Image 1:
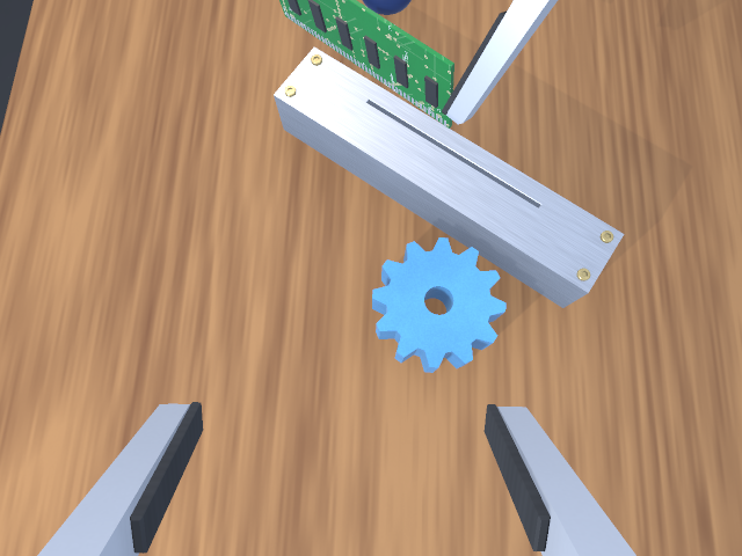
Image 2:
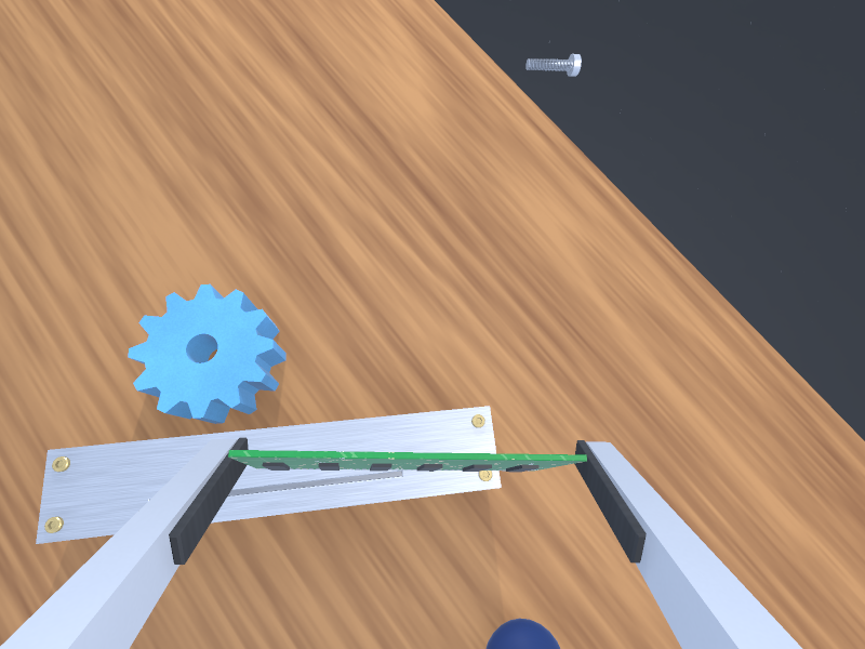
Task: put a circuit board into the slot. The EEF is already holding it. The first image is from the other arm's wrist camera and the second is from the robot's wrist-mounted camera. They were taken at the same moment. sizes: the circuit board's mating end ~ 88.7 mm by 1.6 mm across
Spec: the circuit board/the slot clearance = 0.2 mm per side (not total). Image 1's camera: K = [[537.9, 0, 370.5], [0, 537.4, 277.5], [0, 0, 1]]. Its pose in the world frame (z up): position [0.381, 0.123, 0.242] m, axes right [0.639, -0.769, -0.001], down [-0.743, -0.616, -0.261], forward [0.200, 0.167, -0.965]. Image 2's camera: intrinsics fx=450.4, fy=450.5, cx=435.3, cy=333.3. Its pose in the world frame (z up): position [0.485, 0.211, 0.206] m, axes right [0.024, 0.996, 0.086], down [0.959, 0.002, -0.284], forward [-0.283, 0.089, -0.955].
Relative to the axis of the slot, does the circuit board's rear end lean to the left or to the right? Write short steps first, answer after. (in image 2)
Leading end at [402, 467]
30 mm back along its center line: [416, 458]
If it were straight, that would be at [404, 467]
The difference has a component of 11.1 px to the right
At about 3.87 px/mm, that's 11.1 / 3.87 = 2.9 mm
Its rear end leans asin(2.9 / 30) = 6° that way, so its leading end points to the left
So: Right
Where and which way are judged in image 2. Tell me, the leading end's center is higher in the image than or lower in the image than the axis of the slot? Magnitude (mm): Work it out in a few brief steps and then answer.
Leading end at [402, 467], slot at [279, 487]
Gap along the axis ≈ 25.2 mm
Pushed straight in, it lands at [401, 467]
Its miss has a component of 20.0 px toward the top of the picture
Scale that way ≈ 2.86 px/mm
Offset = 20.0 / 2.86 = 7.0 mm
So: Higher, 7.0 mm
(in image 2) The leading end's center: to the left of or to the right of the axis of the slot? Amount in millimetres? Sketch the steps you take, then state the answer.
Leading end at [402, 467], slot at [279, 487]
Gap along the axis ≈ 25.2 mm
Pushed straight in, it lands at [401, 467]
Its miss has a component of 121.3 px to the right
Scale that way ≈ 2.75 px/mm
Offset = 121.3 / 2.75 = 44.1 mm
So: Right, 44.1 mm
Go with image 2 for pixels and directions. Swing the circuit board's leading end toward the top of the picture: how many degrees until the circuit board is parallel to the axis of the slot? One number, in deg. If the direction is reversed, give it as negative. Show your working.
Leading end at [402, 467]
30 mm back along its center line: [416, 458]
If it were straight, that would be at [404, 467]
The difference has a component of 8.9 px toward the top of the picture
At about 4.02 px/mm, that's 8.9 / 4.02 = 2.2 mm
Its rear end leans asin(2.2 / 30) = 4° that way, so its leading end points toward the bottom of the picture
So: 4
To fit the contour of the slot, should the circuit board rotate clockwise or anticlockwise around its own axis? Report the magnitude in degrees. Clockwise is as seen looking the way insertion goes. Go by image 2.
Anticlockwise, 6°
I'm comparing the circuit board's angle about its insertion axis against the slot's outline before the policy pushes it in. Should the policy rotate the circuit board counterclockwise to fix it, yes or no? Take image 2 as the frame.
Yes.
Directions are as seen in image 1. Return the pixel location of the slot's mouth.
[451, 152]
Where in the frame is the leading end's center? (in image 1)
[364, 68]
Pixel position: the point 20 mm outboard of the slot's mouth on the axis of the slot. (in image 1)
[458, 127]
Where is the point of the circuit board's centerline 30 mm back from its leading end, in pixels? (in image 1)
[352, 13]
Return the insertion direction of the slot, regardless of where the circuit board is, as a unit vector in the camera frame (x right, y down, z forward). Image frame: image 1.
[0.00, 0.26, 0.97]
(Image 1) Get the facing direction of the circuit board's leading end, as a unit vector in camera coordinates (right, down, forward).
[0.12, 0.27, 0.96]
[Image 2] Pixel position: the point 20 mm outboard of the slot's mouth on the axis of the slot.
[264, 490]
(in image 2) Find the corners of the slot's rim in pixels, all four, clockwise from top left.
[154, 499], [397, 471], [397, 476], [154, 505]
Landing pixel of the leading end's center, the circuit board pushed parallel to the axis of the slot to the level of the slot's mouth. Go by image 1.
[364, 104]
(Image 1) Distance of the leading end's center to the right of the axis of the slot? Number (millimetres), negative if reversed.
-40.5
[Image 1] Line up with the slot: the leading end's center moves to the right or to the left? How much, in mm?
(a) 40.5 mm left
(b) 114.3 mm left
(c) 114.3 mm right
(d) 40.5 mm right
d
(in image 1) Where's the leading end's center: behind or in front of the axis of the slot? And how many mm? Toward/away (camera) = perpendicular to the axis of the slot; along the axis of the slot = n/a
Behind, 18.7 mm
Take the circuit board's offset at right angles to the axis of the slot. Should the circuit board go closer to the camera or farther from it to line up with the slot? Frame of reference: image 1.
Closer
